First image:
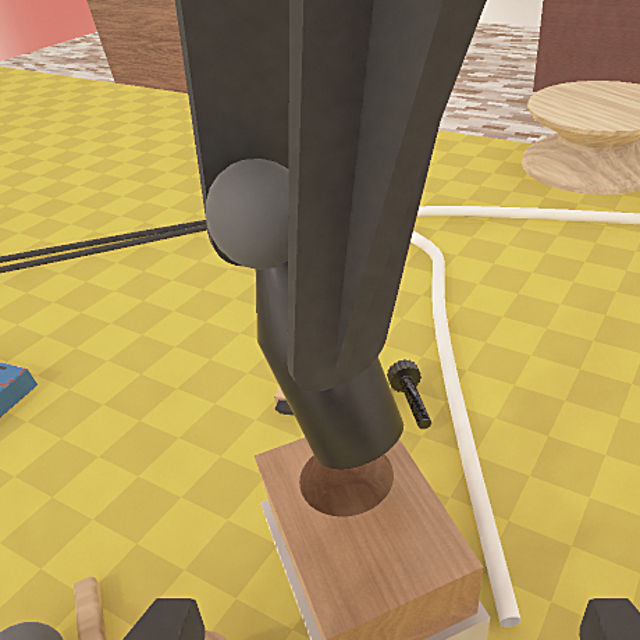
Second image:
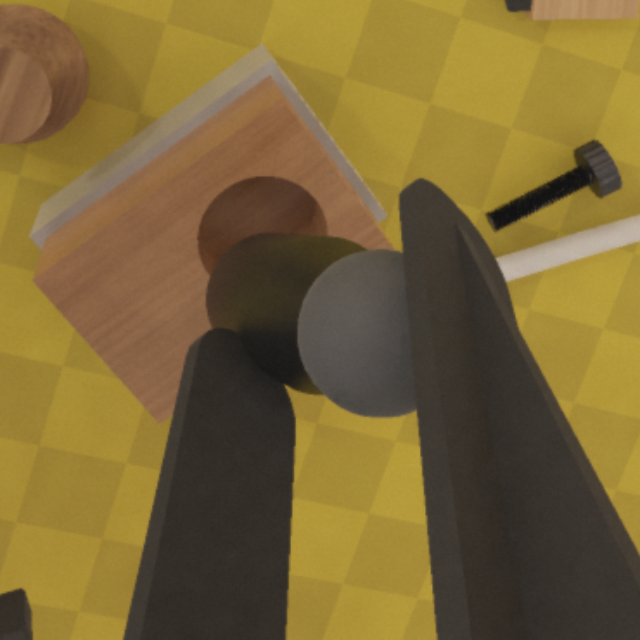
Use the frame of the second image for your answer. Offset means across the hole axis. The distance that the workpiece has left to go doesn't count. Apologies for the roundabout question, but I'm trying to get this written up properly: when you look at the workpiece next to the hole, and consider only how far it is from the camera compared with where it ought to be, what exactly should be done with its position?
Move it closer to the camera

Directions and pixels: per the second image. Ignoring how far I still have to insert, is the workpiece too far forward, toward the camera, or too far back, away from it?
It's too far back.

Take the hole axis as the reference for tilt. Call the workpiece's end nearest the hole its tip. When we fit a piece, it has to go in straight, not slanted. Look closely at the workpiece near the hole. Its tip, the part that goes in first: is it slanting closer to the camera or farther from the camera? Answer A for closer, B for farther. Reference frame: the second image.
B

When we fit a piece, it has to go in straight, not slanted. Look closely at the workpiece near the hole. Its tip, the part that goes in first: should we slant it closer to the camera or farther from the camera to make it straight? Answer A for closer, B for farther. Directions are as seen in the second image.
A

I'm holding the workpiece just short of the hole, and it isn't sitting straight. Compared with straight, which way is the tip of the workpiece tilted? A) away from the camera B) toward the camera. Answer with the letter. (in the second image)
A

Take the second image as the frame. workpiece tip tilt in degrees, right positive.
-13

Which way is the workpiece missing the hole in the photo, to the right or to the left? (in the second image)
It's missing it to the left.

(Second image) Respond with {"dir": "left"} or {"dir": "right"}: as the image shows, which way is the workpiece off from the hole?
{"dir": "left"}
